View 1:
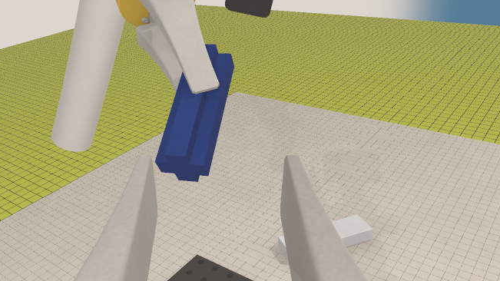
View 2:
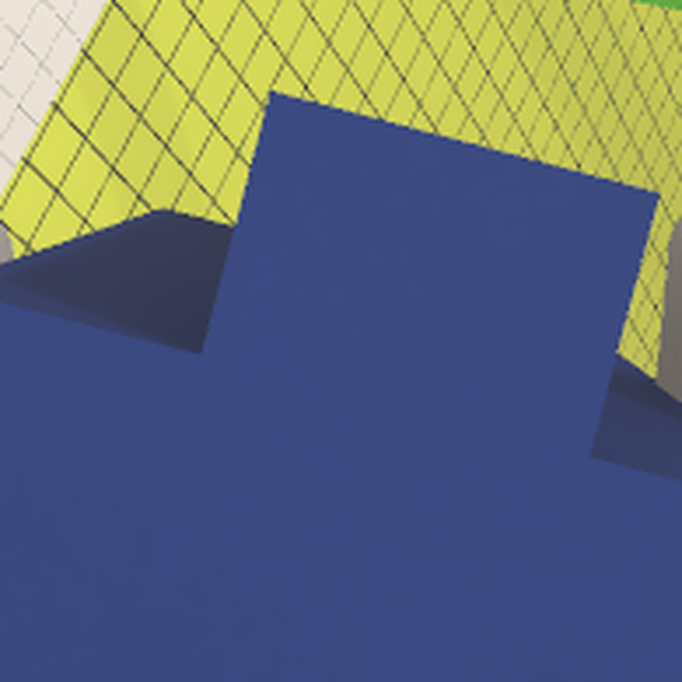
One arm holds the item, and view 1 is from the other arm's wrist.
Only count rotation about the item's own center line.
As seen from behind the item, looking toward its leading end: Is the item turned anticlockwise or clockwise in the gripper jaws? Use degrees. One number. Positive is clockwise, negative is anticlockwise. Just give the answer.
15
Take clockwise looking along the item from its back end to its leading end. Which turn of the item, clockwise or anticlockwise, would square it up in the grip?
Anticlockwise
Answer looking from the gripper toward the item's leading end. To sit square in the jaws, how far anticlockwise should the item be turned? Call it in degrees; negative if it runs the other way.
15
